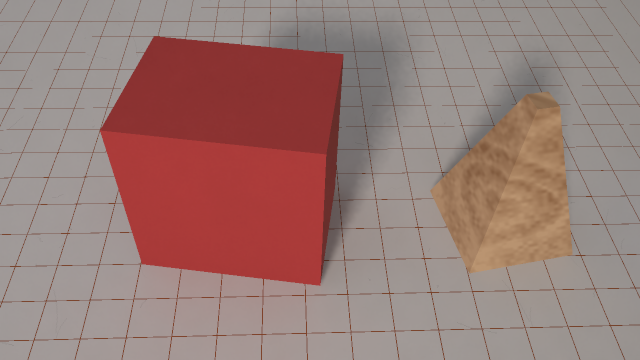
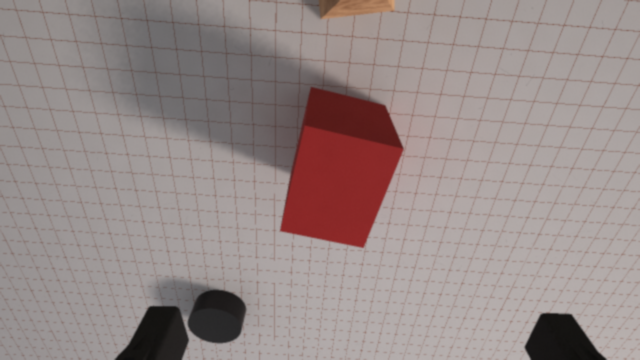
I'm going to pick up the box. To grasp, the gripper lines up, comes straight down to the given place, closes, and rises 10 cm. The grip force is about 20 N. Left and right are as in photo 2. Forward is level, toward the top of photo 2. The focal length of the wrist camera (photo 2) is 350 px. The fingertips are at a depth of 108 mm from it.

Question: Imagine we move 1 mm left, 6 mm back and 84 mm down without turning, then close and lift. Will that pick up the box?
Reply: No

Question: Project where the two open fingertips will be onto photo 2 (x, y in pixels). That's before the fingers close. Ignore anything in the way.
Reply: (241, 192) and (445, 195)

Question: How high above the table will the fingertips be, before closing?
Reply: 68 mm
